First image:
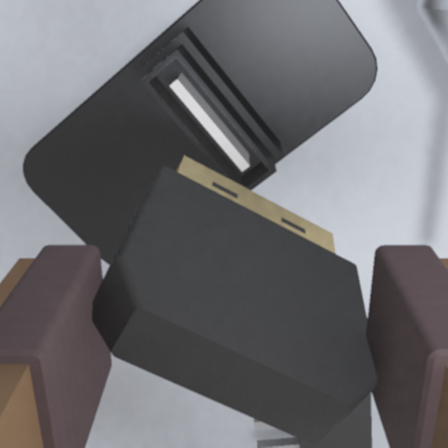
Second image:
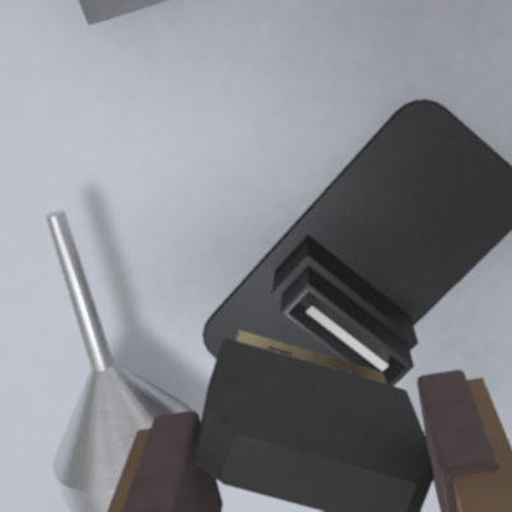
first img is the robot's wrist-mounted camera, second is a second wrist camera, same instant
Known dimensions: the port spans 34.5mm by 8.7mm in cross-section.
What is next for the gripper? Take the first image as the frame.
Tilt the held plug's back end 4° to the right and 7° toward the viewer, pivoting on its leading end. Turn it 22° clockwise, as seen from its back end. Move the held plug 9.6 mm to the left and 9.7 mm toward the viewer. Then guide it straight in.

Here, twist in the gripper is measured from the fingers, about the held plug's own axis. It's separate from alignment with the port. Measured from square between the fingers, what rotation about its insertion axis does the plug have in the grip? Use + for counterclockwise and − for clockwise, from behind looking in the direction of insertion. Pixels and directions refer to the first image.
-29°

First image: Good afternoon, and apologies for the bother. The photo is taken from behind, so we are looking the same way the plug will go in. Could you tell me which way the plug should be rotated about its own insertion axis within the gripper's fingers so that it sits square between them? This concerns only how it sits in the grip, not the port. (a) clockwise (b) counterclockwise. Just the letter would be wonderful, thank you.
b
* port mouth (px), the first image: (210, 127)
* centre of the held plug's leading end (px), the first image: (250, 210)
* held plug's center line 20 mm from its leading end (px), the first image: (244, 267)
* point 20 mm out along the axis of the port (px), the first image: (206, 152)
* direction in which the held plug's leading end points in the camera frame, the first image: [0.08, -0.48, 0.87]
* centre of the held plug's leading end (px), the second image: (306, 366)
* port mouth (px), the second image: (347, 340)
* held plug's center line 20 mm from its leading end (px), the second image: (310, 408)
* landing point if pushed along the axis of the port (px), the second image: (306, 312)
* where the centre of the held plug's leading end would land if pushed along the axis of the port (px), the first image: (248, 168)

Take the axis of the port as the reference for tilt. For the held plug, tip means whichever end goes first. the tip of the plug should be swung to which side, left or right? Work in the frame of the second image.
right
